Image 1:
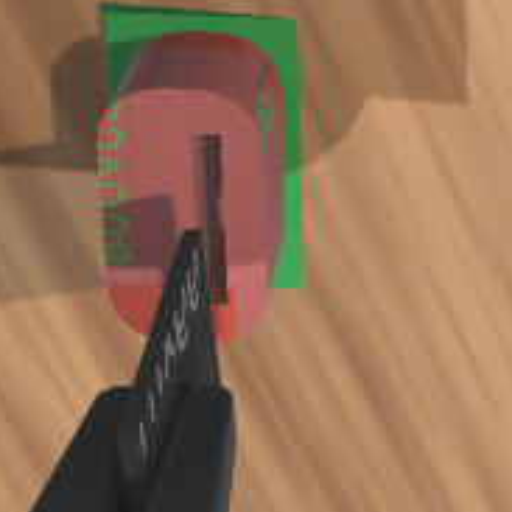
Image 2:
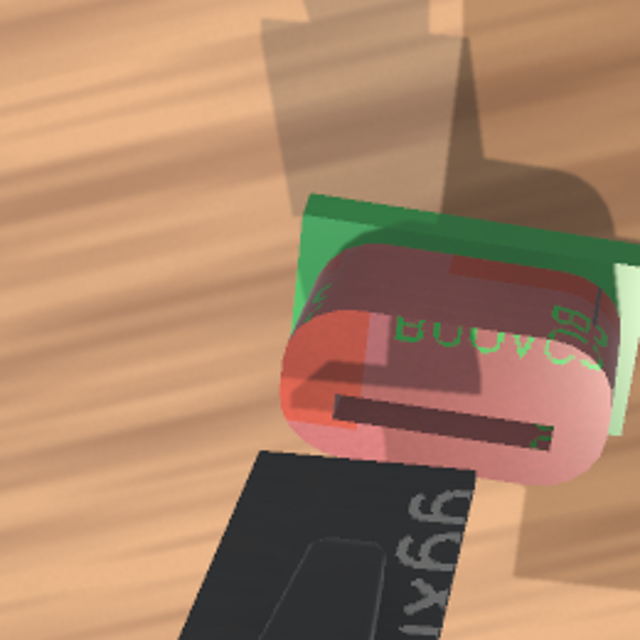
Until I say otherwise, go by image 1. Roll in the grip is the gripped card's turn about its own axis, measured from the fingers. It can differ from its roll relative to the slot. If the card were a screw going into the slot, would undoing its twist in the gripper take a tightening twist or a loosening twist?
It would take a tightening twist of 1.9 degrees.
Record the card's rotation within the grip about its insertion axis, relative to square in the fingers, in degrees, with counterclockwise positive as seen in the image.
+1.9°
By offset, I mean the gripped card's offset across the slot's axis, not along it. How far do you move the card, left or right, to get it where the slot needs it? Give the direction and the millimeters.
2.7 mm left
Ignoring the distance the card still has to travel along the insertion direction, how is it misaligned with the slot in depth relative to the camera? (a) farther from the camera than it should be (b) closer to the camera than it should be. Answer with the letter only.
a
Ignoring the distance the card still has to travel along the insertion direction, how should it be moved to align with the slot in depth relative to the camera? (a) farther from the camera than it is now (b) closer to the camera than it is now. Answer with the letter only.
b
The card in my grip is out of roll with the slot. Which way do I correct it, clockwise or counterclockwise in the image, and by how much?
Clockwise, by 3.9°.
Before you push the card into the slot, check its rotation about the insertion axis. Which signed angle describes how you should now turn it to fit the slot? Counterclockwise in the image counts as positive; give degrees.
-3.9°
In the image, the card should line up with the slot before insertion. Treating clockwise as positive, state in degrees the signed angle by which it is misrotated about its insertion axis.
-3.9°
